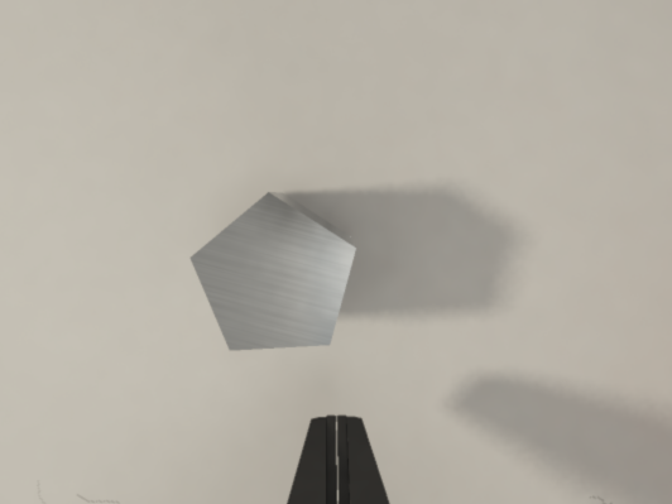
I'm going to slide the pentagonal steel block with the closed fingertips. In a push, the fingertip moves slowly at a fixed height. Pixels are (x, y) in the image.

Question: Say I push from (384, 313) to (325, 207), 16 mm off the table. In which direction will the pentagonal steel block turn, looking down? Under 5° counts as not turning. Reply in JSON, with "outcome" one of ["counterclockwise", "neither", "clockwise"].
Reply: {"outcome": "counterclockwise"}
